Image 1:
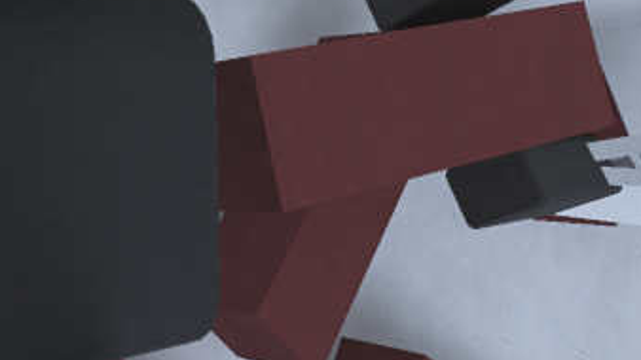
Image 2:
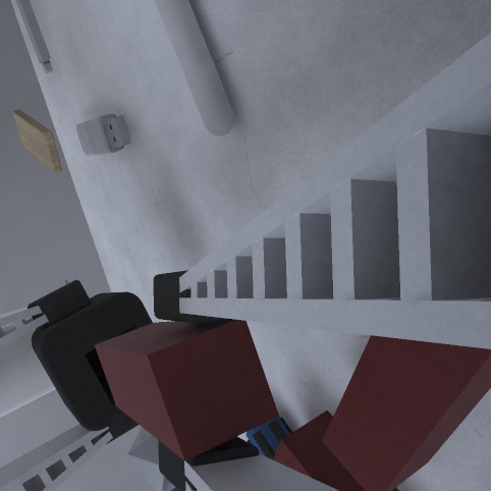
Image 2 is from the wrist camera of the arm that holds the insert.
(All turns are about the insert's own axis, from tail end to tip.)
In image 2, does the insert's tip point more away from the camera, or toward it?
away
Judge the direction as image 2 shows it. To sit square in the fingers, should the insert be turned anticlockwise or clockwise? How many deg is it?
clockwise, 17 degrees
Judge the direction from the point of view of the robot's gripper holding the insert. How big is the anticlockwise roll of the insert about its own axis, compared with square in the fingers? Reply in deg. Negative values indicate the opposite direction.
17
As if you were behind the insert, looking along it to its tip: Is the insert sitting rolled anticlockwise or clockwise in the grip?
anticlockwise
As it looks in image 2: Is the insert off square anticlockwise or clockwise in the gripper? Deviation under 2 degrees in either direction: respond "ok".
anticlockwise
